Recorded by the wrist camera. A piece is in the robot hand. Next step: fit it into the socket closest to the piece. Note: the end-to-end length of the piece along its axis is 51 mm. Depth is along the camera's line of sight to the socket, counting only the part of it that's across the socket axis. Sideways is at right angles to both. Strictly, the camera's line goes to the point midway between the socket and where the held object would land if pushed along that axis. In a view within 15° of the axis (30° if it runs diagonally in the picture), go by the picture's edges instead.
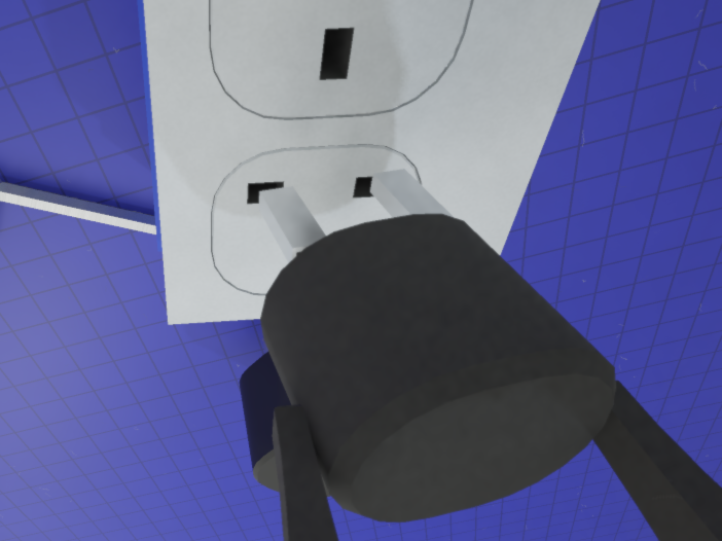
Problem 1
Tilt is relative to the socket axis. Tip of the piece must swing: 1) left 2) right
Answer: 2
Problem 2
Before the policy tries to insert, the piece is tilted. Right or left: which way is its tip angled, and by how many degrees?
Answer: Left, 8 degrees
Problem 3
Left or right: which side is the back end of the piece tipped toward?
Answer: Right
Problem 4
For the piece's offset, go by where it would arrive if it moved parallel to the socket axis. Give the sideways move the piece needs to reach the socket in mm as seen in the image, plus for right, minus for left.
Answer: -2 mm
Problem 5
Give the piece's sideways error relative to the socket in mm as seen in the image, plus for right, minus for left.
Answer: +2 mm
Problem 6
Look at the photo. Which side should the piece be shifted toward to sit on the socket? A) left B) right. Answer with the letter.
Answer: A
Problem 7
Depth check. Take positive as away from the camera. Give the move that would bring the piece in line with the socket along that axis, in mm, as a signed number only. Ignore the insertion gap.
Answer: +5
